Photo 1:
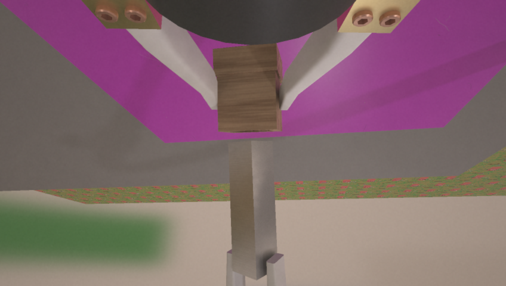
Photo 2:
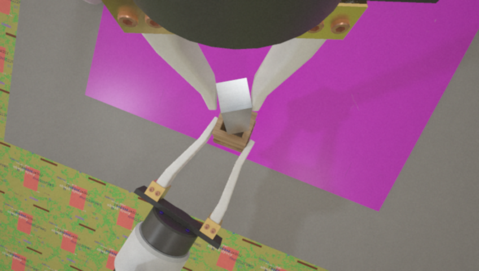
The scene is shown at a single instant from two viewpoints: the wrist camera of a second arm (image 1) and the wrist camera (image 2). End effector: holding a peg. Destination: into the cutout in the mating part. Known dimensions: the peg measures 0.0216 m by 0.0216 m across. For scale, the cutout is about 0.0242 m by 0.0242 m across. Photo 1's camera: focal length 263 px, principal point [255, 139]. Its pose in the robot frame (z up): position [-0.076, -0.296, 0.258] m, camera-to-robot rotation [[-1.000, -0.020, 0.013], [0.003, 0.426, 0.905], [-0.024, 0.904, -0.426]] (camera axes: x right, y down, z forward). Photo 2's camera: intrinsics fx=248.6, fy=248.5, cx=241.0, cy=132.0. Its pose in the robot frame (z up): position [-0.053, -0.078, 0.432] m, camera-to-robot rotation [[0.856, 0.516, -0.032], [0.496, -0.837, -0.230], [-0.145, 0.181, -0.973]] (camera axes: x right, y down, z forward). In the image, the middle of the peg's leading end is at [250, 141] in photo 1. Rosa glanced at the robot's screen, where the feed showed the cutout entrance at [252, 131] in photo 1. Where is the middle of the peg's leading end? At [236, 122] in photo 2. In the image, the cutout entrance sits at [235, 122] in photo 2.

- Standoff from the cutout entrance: 7.2 mm
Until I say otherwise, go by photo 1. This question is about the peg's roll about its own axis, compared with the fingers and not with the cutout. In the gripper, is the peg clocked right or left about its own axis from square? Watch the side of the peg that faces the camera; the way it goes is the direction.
Left
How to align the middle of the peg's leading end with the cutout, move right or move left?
Right
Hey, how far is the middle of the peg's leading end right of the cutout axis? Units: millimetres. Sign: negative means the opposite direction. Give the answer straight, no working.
-1.9
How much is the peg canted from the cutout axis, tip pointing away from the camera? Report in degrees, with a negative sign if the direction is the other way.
3
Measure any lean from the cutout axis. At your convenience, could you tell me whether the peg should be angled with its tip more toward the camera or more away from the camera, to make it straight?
Toward
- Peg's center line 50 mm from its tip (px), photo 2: [235, 109]
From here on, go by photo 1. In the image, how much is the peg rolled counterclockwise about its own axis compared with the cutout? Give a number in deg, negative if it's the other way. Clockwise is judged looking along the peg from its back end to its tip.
31
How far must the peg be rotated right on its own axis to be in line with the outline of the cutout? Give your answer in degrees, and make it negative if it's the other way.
31
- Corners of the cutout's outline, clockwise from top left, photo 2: [228, 108], [249, 116], [241, 137], [220, 129]
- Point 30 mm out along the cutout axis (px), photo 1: [254, 174]
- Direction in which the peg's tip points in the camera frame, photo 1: [-0.04, -1.00, 0.05]
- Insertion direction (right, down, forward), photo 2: [-0.03, 0.22, 0.98]
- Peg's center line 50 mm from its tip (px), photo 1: [253, 215]
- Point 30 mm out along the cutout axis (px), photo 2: [235, 114]
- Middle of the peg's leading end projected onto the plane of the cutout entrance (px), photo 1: [250, 131]
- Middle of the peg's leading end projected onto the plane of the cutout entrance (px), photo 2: [236, 124]
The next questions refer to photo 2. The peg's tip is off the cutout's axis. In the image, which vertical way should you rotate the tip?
Down
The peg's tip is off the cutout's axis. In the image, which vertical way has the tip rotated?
Up
